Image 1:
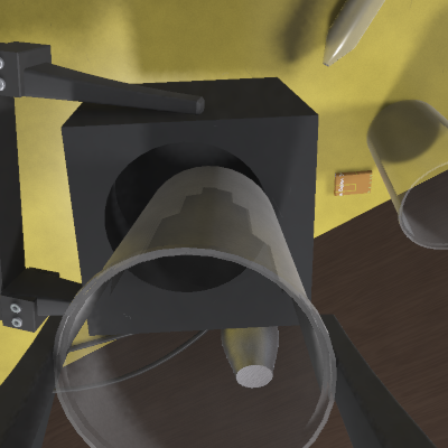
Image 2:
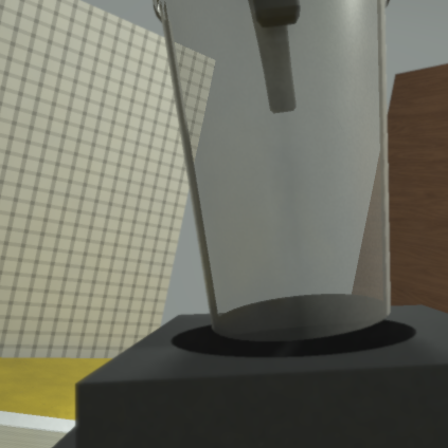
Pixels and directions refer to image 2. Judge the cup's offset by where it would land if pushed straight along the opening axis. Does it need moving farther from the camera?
No.
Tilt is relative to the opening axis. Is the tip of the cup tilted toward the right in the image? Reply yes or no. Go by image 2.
yes
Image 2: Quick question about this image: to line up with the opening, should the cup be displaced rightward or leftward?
It should be displaced leftward.
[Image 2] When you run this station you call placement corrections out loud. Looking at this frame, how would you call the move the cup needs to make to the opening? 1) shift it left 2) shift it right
1
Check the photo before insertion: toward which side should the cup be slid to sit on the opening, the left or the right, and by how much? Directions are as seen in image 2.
The left, 2 mm
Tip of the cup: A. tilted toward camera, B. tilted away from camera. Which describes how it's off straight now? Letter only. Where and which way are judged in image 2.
B
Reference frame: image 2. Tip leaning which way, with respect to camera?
Away from the camera.
